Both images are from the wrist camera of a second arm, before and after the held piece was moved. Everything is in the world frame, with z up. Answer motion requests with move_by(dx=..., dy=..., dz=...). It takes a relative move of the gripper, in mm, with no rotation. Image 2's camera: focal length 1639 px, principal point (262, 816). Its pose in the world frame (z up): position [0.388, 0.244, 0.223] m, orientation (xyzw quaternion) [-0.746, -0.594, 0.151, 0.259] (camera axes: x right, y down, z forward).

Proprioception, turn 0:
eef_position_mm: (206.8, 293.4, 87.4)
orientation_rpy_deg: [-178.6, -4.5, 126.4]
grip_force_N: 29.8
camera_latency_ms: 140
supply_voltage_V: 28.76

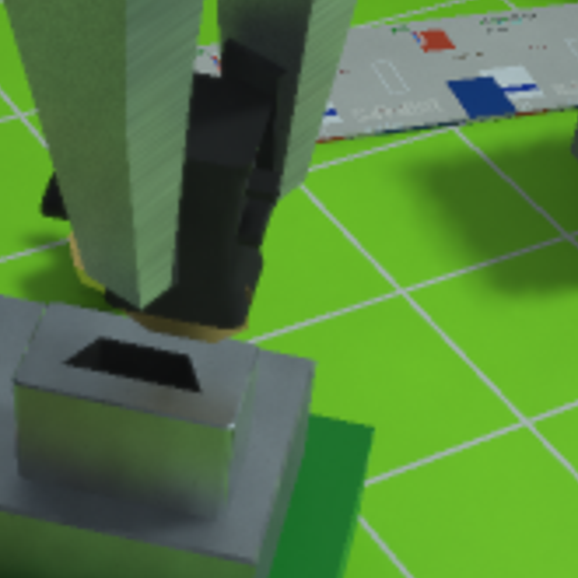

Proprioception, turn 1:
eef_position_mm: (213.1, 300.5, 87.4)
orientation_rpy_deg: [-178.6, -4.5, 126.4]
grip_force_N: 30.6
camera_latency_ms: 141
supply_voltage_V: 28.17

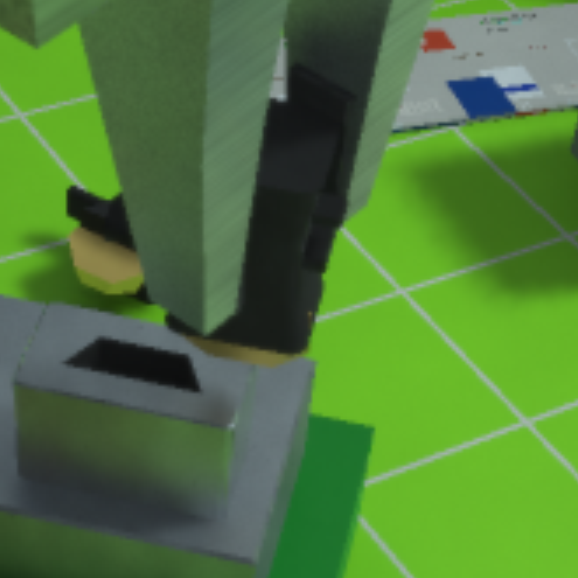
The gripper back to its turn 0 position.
move_by(dx=-6.3, dy=-7.1, dz=0.0)
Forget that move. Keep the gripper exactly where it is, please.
move_by(dx=0.0, dy=0.0, dz=0.0)
